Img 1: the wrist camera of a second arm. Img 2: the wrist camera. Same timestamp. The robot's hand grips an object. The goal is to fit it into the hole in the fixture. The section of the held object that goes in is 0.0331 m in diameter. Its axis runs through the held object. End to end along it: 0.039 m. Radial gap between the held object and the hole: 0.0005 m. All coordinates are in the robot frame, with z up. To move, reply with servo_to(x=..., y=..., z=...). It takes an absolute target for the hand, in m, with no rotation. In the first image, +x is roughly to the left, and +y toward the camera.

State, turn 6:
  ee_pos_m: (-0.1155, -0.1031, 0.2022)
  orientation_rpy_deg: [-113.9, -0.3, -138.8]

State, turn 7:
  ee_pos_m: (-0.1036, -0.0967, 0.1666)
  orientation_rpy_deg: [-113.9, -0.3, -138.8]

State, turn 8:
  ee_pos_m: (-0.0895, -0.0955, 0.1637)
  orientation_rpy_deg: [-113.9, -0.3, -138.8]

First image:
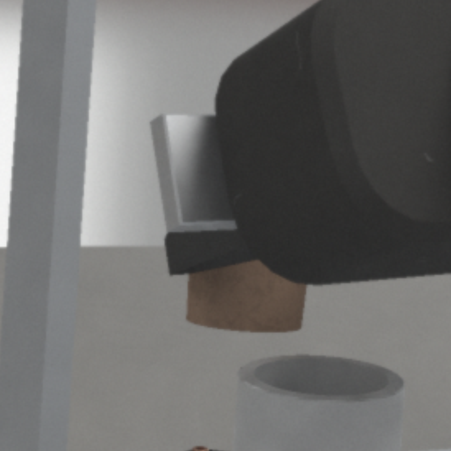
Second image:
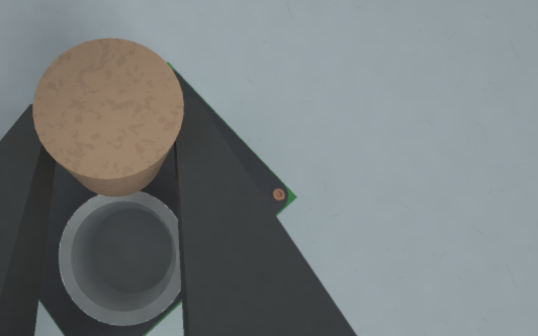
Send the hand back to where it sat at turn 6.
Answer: servo_to(x=-0.1155, y=-0.1031, z=0.2022)
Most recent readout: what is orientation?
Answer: [-113.9, -0.3, -138.8]
